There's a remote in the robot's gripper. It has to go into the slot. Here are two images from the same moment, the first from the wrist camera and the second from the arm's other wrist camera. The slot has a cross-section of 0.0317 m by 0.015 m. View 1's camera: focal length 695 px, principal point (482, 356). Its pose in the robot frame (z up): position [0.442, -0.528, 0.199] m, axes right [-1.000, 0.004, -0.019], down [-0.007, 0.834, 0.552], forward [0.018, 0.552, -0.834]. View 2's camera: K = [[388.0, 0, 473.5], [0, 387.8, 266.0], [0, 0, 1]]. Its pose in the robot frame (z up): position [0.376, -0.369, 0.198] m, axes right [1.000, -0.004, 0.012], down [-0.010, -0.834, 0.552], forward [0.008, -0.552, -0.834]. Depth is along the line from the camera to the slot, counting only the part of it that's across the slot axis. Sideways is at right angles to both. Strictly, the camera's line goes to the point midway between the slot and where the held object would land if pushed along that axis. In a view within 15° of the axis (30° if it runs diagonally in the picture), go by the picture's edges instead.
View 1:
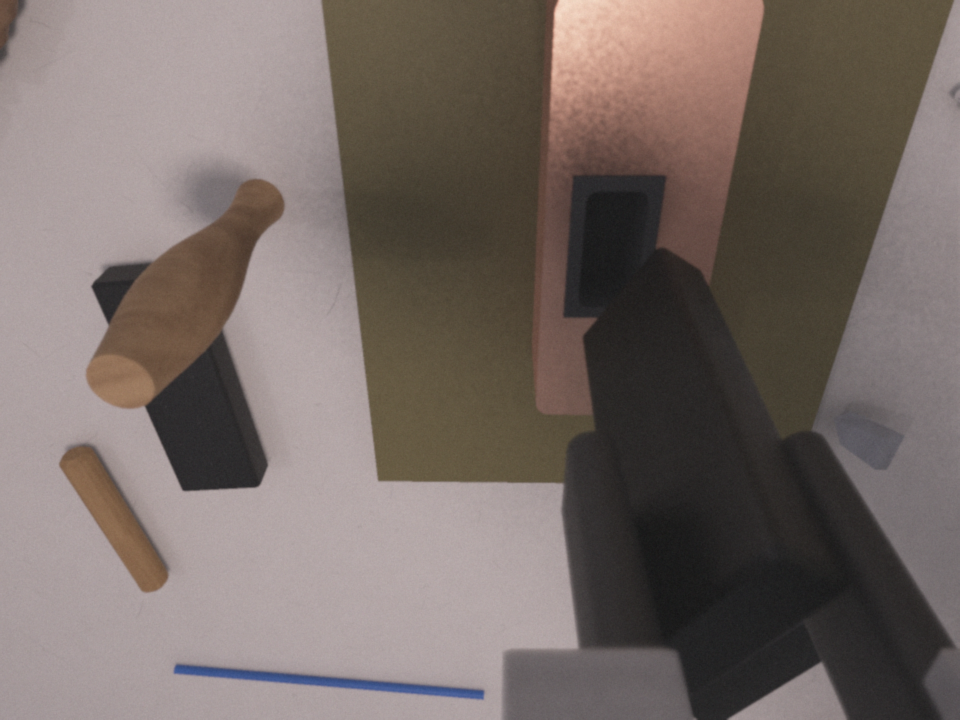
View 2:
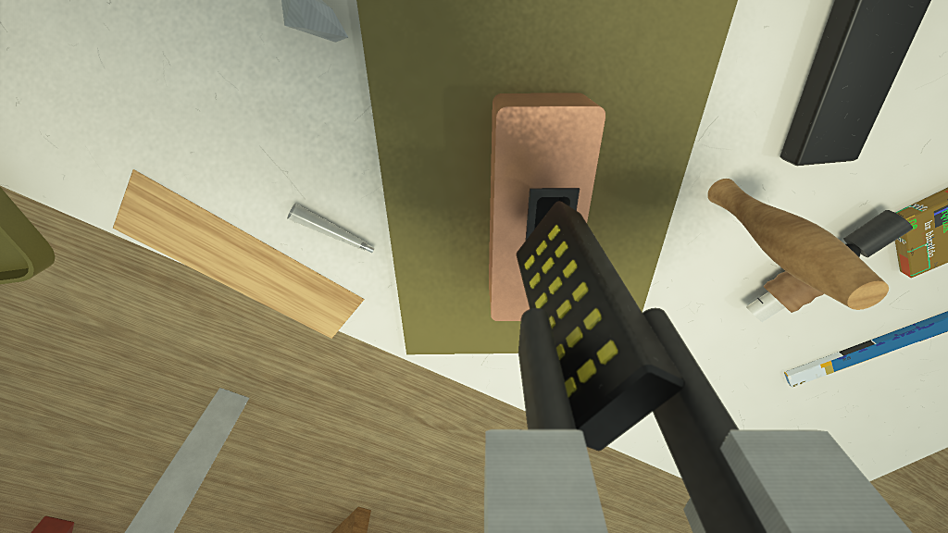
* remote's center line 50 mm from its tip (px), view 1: (679, 445)
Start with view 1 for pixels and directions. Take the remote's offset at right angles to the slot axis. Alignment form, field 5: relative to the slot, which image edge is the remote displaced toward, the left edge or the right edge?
Right edge
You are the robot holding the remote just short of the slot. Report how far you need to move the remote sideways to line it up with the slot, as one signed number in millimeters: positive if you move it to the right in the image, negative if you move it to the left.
-2.3 mm
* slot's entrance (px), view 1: (612, 252)
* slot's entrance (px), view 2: (550, 228)
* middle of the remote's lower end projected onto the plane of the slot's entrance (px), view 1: (628, 274)
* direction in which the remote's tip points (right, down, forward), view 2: [-0.04, -0.55, 0.83]
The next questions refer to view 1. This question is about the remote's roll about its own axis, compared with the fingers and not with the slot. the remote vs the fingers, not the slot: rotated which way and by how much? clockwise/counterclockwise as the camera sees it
clockwise, 32°
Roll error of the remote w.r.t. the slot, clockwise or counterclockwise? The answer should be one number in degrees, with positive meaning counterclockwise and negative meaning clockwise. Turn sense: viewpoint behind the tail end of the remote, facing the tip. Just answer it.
-32
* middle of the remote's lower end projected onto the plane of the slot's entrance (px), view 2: (541, 217)
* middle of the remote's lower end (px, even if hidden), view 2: (547, 234)
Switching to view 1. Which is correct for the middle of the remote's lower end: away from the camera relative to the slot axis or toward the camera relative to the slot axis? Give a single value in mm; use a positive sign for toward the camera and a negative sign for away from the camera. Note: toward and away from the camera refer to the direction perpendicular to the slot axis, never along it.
-7.4
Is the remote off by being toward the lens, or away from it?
Away from the lens, 7.4 mm.
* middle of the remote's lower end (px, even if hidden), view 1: (639, 305)
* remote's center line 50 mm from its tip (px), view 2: (579, 311)
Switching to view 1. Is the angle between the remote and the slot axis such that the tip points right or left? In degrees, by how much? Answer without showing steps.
right, 2°
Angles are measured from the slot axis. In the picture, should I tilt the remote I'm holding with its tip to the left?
Yes
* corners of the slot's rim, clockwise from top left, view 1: (587, 191), (650, 191), (634, 307), (577, 307)
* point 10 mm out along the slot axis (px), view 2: (554, 239)
